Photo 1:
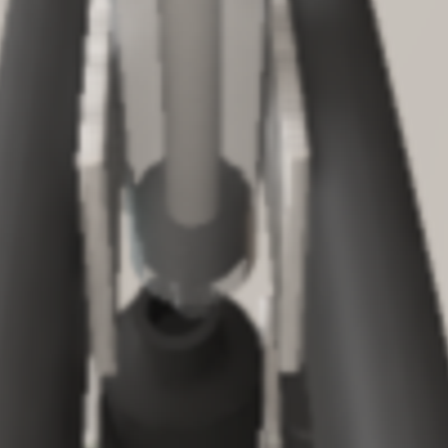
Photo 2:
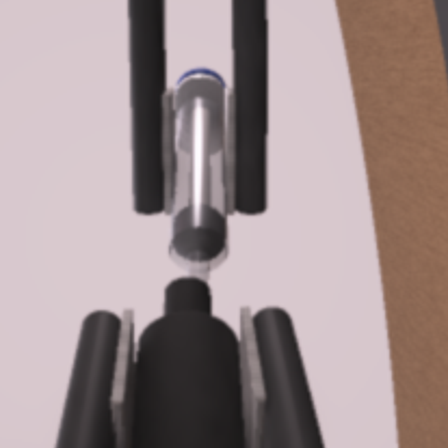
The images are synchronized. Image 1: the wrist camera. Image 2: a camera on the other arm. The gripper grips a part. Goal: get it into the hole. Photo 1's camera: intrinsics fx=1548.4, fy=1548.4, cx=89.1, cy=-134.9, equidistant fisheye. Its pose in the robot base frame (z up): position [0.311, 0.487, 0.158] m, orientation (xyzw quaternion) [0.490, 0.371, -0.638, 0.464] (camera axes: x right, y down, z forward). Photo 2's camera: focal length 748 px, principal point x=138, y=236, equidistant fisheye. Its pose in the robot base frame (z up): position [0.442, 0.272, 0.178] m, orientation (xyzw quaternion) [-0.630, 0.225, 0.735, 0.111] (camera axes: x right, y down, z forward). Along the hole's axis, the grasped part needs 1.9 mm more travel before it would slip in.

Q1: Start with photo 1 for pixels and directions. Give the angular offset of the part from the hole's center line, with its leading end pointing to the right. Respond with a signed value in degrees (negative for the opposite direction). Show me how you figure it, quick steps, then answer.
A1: Leading end at x=194, y=300
30 mm back along its center line: x=192, y=144
If it were straight, that would be at x=181, y=161
The difference has a component of 12.9 px to the right
At about 11.78 px/mm, that's 12.9 / 11.78 = 1.1 mm
Its back end leans asin(1.1 / 30) = 2° that way, so its leading end points to the left
Answer: -2
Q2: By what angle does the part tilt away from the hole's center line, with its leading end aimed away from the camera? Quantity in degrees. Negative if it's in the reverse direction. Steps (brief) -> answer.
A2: If it were straight, the part would be seen about 23° from end-on
It's seen about 26° from end-on
Its back end leans 26 - 23 = 3° further from the camera, so its leading end points nearer to the camera
Answer: -3
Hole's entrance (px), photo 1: x=175, y=309
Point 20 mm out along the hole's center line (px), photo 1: x=165, y=224
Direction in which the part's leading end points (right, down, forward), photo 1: [0.06, 0.68, 0.74]
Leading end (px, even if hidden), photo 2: x=197, y=286
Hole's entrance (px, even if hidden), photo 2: x=187, y=293
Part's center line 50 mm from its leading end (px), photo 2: x=200, y=152
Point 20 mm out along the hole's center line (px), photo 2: x=187, y=226
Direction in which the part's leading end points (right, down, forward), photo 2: [-0.08, 0.61, -0.79]
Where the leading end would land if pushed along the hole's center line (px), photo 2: x=198, y=293
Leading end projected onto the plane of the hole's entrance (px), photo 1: x=194, y=307
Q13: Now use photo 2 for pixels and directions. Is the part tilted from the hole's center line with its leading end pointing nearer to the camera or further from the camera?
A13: Nearer
